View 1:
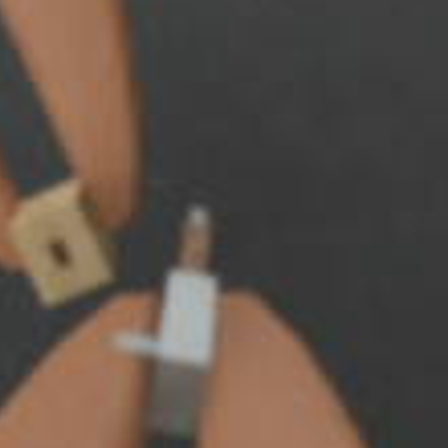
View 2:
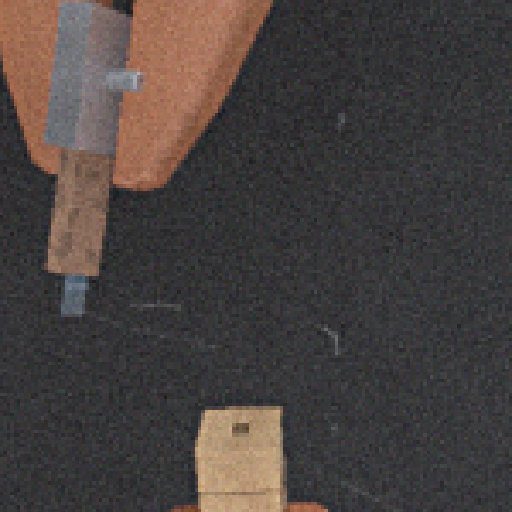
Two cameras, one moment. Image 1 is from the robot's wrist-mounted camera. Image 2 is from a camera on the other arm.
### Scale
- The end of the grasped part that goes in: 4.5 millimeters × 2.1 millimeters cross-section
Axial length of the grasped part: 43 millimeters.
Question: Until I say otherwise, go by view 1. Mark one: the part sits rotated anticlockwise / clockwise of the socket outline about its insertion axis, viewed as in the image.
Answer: clockwise
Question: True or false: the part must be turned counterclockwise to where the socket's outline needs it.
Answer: True
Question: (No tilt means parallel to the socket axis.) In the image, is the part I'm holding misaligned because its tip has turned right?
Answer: Yes
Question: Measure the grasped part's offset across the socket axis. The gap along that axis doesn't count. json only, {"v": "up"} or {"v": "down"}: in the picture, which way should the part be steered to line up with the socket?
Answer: {"v": "down"}
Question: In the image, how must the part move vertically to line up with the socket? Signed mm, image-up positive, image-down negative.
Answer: -10 mm
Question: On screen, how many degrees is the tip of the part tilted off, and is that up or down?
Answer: 18°, up
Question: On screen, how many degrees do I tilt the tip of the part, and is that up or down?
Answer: 18°, down
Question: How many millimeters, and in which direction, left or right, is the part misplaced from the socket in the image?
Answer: 23 mm, right
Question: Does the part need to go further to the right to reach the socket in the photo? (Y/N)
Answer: N
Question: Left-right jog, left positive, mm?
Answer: 23 mm
